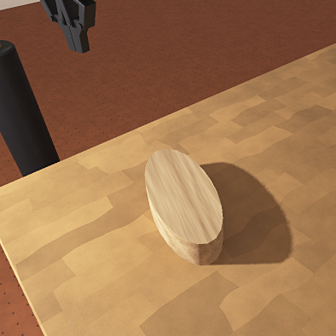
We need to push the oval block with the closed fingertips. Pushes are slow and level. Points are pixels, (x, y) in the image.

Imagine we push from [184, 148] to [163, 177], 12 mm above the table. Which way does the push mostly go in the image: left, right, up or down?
down

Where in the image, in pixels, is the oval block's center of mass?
[182, 200]

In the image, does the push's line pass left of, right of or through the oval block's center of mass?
Left of it

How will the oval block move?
It slides, and turns counterclockwise by about 15° (seen from above).
